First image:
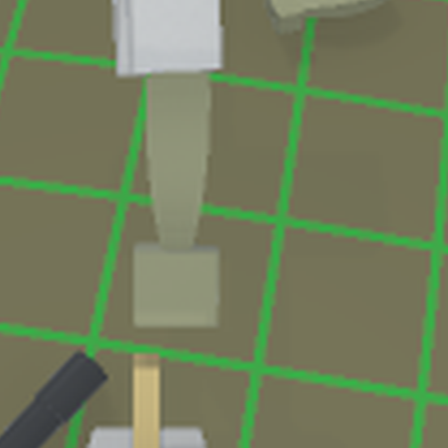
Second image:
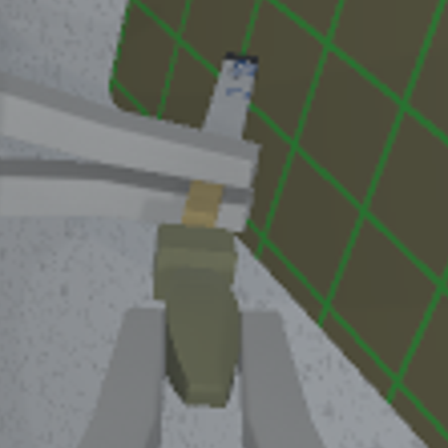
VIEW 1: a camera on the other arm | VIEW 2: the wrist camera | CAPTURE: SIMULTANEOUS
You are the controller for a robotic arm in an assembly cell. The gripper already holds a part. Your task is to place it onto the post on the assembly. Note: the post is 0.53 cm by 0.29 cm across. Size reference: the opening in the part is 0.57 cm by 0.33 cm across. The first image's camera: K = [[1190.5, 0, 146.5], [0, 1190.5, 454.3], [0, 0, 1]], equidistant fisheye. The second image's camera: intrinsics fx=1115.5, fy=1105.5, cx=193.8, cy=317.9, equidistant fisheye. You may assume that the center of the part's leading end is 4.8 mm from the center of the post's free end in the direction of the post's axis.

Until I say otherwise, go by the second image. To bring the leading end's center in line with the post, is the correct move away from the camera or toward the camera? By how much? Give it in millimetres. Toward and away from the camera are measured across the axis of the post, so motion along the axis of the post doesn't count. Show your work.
The second image: leading end at (192,251), post at (198,220)
The first image: leading end at (175,320), post at (147,360)
Let g be the gap along the axis, d the offset away from the second image's camera, and s the offset to the right in the second image
s ≈ 0.3 mm
In the second image it looks 5.0 mm out along the axis: 0.43 g + 0.9 d = 5.0
In the first image it looks 4.5 mm out along the axis: 0.94 g - 0.04 d + 0.33 s = 4.5
Solving: g = 4.8 mm, d = 3.3 mm
Final answer: toward, 3.3 mm

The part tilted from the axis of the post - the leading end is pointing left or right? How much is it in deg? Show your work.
Leading end at (192,251)
30 mm back along its center line: (203,357)
If it were straight, that would be at (165,351)
The difference has a component of 37.5 px right
At about 7.59 px/mm, that's 37.5 / 7.59 = 4.9 mm
Its back end leans asin(4.9 / 30) = 9° that way, so its leading end points left
Final answer: left, 9°

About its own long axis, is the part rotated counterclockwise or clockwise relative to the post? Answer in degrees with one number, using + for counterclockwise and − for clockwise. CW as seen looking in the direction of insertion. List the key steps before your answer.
Across its leading end, its midline runs from (155,248) to (229,255)
Matched to the post, that would run from (154,248) to (229,254)
So it's rolled about 2° clockwise
Final answer: -2

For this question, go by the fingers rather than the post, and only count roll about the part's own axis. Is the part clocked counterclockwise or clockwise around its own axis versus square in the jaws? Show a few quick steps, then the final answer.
Across its leading end, its midline runs from (155,248) to (229,255)
Square in the fingers, that would run from (154,252) to (230,250)
So it's rolled about 8° clockwise
Final answer: clockwise
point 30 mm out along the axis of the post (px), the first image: (147,96)
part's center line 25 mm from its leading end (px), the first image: (178,97)
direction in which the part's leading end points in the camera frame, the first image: [-0.01, 0.97, 0.24]
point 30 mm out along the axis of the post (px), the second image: (173,313)
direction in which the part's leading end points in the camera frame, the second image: [-0.05, -0.52, 0.85]
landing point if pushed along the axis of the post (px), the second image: (196,238)
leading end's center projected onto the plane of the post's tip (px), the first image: (175,361)

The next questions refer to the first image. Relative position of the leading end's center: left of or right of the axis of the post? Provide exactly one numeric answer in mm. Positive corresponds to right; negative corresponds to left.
+3.2

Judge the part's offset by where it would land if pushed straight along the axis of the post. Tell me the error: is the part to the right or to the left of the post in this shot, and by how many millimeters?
To the right, 3.2 millimeters
